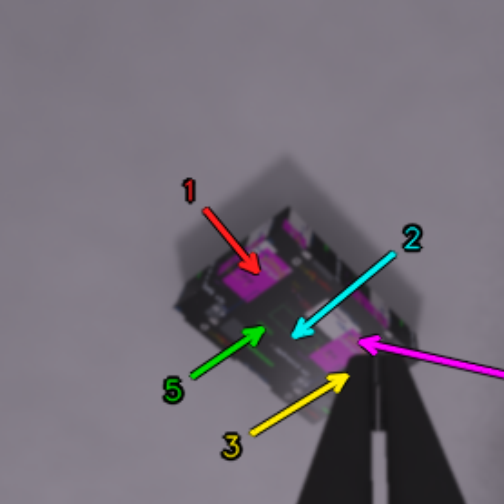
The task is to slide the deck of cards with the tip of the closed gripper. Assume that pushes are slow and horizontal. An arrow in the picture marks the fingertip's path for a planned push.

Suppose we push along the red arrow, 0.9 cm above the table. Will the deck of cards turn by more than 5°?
No
